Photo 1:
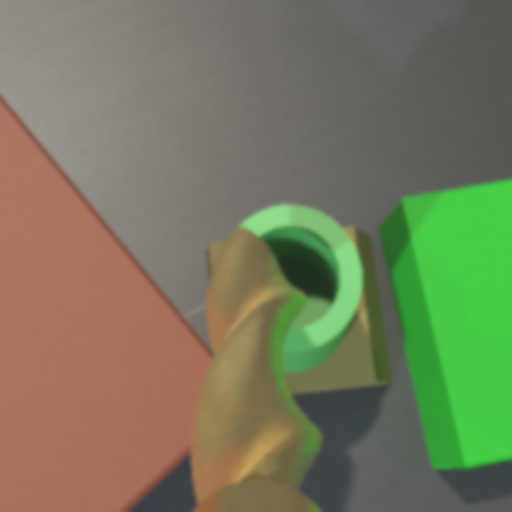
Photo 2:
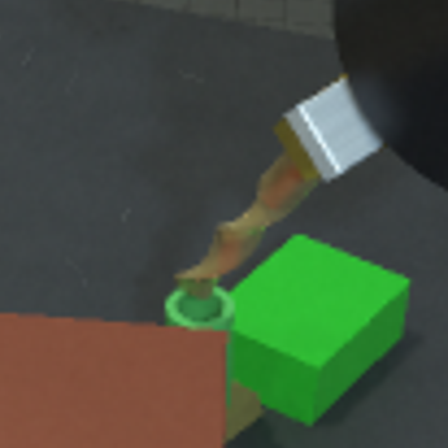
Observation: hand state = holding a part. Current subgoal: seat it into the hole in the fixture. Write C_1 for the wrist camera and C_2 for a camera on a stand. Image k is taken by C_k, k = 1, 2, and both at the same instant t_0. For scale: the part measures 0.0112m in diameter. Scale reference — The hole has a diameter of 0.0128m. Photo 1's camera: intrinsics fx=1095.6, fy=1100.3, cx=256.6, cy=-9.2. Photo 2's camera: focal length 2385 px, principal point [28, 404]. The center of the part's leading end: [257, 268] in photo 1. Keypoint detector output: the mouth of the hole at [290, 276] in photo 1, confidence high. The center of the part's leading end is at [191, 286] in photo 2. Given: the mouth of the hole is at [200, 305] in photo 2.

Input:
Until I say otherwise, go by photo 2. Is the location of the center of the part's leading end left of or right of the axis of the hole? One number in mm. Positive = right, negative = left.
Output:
-2.3
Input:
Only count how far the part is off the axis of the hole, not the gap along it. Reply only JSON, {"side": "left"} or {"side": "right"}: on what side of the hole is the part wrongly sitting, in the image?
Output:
{"side": "left"}
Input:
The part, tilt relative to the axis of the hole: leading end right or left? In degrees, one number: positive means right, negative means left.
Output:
-23
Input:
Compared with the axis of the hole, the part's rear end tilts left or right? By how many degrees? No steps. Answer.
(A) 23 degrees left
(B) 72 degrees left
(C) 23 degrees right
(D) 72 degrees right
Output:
C
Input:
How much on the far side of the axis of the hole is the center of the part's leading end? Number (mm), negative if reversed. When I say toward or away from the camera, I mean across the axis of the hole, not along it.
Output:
-3.3
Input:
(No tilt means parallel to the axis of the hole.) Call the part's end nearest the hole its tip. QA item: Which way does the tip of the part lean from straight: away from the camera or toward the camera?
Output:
The tip leans 21° away from the camera.
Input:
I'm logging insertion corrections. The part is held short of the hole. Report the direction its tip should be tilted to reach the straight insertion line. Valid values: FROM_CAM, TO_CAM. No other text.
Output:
TO_CAM
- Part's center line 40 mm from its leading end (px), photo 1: [257, 453]
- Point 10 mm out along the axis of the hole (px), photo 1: [290, 263]
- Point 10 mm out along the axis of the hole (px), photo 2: [200, 277]
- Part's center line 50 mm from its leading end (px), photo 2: [273, 197]
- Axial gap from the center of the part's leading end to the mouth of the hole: 9.6 mm
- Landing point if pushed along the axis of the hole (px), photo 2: [191, 313]
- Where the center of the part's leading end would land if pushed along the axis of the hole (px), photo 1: [259, 280]
